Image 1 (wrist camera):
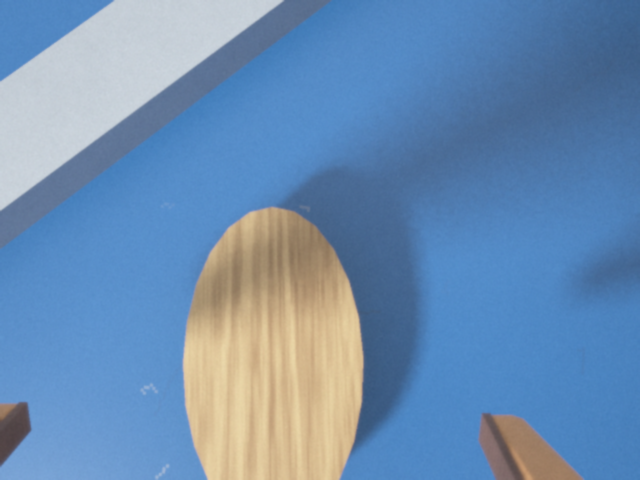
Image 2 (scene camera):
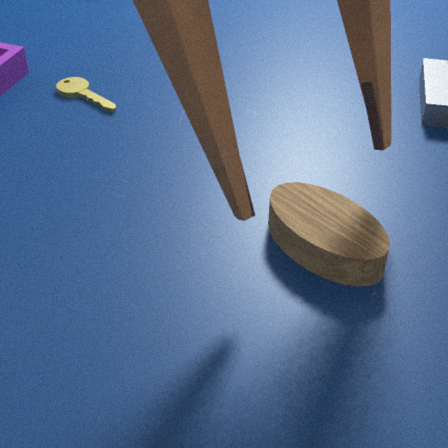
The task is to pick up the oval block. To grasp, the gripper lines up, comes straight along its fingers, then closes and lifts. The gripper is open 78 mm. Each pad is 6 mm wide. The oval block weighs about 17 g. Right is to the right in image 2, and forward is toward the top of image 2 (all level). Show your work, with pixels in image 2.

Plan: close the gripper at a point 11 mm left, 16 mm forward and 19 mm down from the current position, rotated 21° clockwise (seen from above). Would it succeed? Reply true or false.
Open fingertips: (210, 207) and (362, 179)
Their height above the table: 11 mm
Way in: clear.
The fingers overlap it by 5 mm from their tips.
They meet a corner or a slope.
That's too steep for friction to hold.
Answer: false
